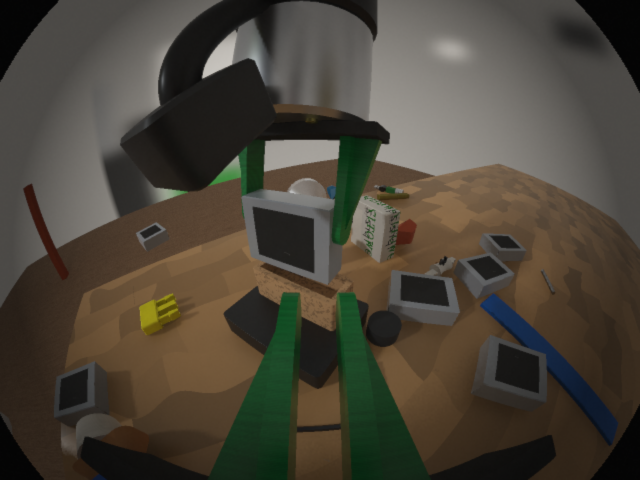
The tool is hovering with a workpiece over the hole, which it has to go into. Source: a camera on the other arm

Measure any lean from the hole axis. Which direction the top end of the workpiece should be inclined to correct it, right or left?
It should be inclined to the left.
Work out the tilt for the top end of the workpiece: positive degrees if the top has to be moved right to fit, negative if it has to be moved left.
-2°
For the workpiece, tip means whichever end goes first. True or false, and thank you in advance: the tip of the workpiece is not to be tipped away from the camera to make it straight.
False
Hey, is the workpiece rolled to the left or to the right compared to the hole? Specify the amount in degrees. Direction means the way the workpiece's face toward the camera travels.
Right, 4°
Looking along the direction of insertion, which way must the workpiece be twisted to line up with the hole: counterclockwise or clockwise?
clockwise
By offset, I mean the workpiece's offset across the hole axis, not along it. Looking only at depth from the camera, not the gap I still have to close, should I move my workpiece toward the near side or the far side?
Toward the far side.
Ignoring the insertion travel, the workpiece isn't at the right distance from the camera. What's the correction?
Move it farther from the camera.
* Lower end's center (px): (293, 263)
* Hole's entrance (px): (300, 273)
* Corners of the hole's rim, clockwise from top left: (259, 266), (276, 254), (346, 281), (331, 298)
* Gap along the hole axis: 11 mm
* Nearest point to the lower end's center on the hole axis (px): (298, 259)
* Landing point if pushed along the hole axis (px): (295, 277)
